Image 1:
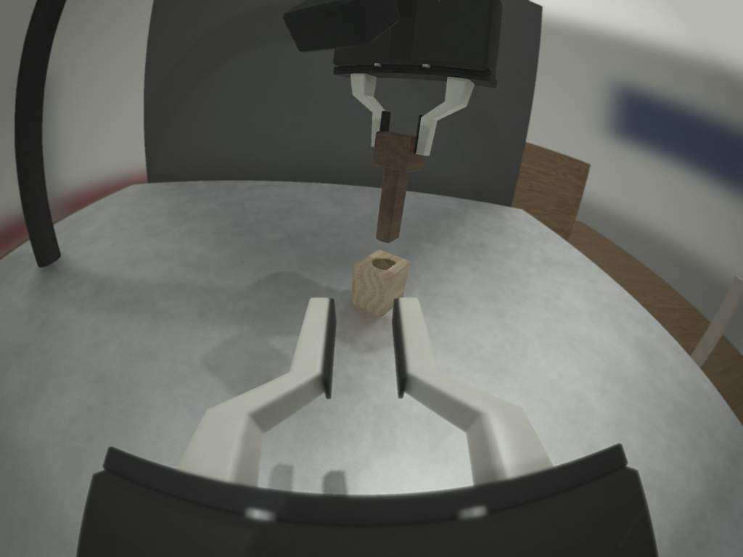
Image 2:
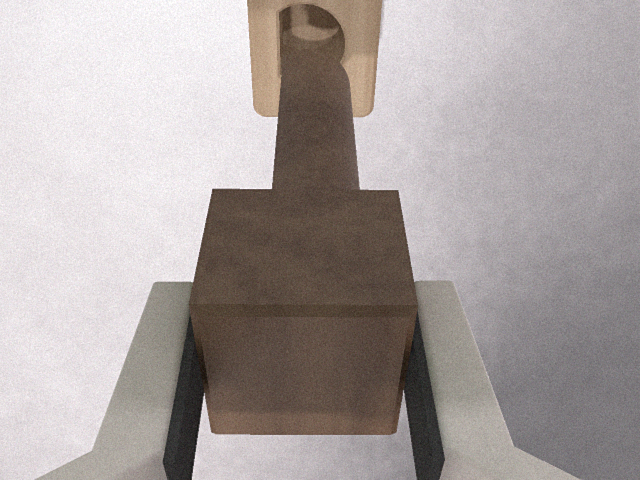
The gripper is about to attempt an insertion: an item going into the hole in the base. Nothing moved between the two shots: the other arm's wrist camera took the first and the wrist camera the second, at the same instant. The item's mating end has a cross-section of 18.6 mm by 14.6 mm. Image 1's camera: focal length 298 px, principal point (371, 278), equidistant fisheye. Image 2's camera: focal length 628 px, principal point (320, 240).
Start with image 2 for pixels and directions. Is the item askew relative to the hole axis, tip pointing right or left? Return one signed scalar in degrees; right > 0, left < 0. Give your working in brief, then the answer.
Tip at (307, 89)
50 mm back along its center line: (305, 237)
If it were straight, that would be at (308, 237)
The difference has a component of 2.5 px left
At about 6.29 px/mm, that's 2.5 / 6.29 = 0.4 mm
Its tail end leans asin(0.4 / 50) = 0° that way
Answer: 0

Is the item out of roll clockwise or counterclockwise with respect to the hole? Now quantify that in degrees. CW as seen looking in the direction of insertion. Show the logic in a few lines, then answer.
Across its tip, its midline runs from (274, 89) to (341, 89)
Matched to the hole, that would run from (274, 89) to (341, 89)
So it's rolled about 0°
Answer: 0°

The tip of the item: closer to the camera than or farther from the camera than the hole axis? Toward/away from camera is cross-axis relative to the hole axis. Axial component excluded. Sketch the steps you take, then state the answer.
Image 2: tip at (307, 89), hole at (304, 46)
Image 1: tip at (387, 238), hole at (384, 263)
Let g be the gap along the axis, d the offset away from image 2's camera, and s the offset to the right in image 2
s ≈ 0.8 mm
In image 2 it looks 9.1 mm out along the axis: 0.4 g + 0.92 d - 0.01 s = 9.1
In image 1 it looks 19.1 mm out along the axis: 0.89 g + 0.4 d + 0.21 s = 19.1
Solving: g = 20.9 mm, d = 0.8 mm
Answer: Farther

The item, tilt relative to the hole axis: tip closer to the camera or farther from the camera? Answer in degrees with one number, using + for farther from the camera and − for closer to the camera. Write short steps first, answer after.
If it were straight, the item would be seen about 27° from end-on
It's seen about 27° from end-on
Its tail end leans 27 - 27 = 0°
Answer: 0
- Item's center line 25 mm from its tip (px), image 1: (392, 206)
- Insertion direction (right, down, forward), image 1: [-0.10, 0.86, 0.50]
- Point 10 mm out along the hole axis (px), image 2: (304, 64)
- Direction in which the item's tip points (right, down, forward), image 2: [-0.01, -0.65, 0.76]
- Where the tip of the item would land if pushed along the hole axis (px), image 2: (307, 49)
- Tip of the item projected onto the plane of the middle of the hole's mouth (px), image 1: (384, 262)
